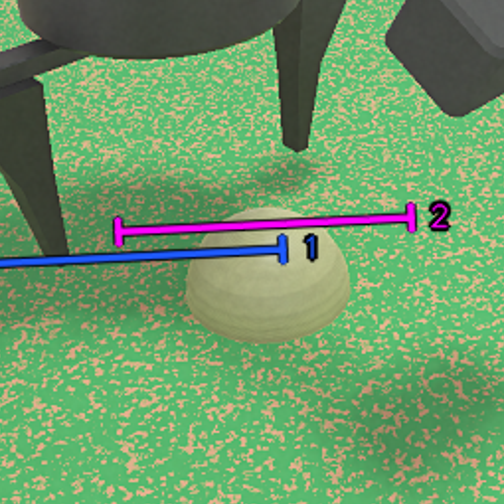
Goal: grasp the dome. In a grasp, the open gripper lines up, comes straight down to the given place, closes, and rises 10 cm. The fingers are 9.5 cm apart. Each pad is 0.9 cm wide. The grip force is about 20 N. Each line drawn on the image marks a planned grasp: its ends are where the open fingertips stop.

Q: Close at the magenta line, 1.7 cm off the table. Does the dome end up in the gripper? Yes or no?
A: No
